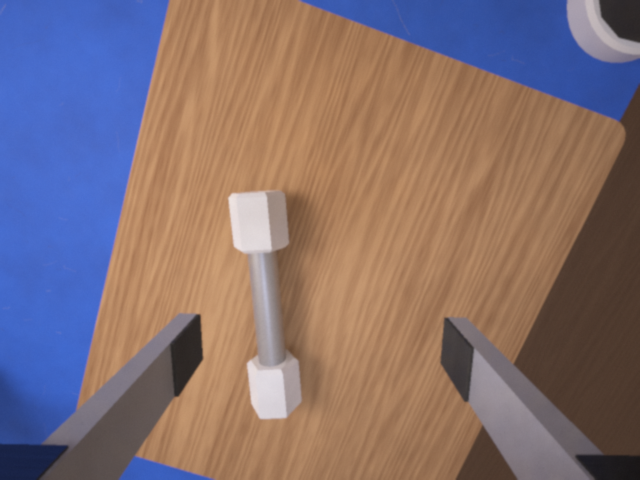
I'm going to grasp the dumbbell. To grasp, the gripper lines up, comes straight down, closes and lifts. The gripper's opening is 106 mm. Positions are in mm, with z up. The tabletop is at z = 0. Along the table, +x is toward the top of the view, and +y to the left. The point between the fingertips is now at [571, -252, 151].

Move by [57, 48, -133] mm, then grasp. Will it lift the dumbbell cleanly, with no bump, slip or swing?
No.
